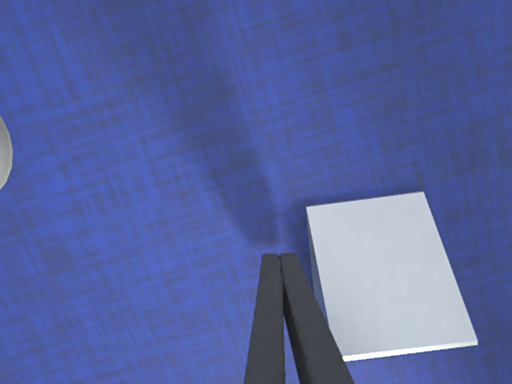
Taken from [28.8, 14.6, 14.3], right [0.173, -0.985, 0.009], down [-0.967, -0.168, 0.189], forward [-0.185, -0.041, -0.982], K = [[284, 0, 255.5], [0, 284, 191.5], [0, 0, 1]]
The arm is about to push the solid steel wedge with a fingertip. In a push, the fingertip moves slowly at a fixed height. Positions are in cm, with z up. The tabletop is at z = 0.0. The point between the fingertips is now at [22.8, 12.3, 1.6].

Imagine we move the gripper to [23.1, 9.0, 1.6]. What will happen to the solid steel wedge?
It slides along with almost no turn.

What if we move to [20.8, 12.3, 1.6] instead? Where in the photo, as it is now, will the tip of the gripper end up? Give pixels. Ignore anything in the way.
[271, 307]
